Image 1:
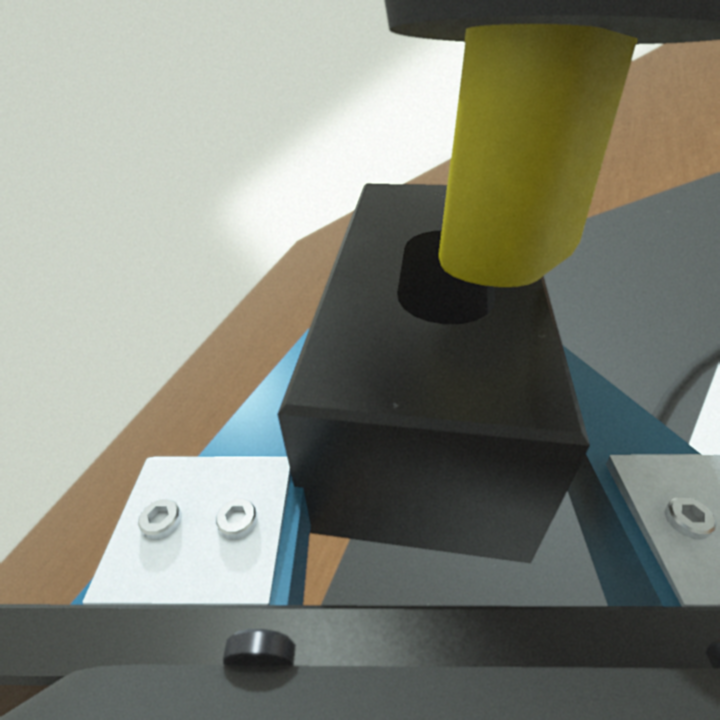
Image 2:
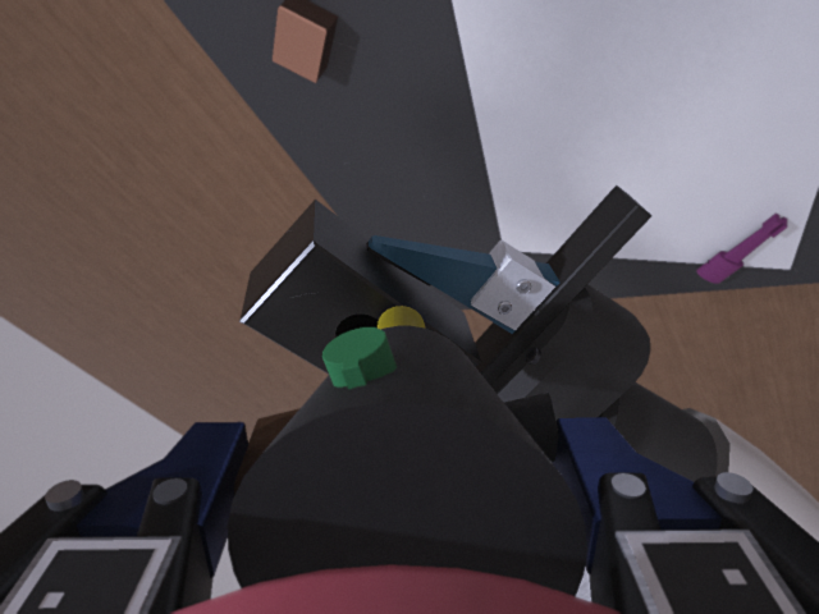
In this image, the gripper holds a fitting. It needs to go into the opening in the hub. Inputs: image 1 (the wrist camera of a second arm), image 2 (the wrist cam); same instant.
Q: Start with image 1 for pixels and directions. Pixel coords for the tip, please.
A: (510, 255)
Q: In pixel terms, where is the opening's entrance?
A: (446, 270)
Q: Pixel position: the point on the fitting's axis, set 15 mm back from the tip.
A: (540, 112)
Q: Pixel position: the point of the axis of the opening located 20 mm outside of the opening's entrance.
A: (464, 102)
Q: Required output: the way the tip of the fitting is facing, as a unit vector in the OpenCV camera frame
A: [-0.02, 0.85, 0.53]
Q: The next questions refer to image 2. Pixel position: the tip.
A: (407, 344)
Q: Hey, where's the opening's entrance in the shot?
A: (376, 344)
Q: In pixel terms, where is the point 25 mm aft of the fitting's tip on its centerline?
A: (407, 404)
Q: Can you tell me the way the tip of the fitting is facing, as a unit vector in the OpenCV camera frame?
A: [-0.01, -0.44, 0.90]
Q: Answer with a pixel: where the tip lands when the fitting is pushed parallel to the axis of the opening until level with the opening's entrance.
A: (405, 333)
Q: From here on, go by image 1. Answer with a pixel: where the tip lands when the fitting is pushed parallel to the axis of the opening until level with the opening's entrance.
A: (503, 287)
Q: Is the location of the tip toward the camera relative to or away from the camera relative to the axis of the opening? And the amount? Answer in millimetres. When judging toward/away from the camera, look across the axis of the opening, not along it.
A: 2.5 mm toward
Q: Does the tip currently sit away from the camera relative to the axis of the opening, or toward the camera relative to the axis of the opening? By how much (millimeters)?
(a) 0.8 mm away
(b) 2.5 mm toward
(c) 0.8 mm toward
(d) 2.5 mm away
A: b
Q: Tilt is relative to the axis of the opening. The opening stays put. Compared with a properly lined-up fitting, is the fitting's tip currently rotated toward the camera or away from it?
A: The tip is rotated 10° toward the camera.
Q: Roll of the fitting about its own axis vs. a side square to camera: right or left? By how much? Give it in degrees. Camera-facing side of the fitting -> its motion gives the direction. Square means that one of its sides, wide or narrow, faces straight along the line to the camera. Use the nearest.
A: 20° left
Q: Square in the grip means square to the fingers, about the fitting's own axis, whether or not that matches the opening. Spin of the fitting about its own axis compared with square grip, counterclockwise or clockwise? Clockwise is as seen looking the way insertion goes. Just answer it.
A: counterclockwise
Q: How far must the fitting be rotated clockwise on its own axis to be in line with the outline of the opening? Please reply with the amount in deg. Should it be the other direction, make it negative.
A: -31
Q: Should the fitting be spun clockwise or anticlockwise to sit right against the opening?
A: anticlockwise
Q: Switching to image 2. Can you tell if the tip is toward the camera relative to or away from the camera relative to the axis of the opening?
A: toward
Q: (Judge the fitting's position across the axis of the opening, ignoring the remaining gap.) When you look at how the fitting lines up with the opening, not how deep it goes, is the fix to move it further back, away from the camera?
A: Yes
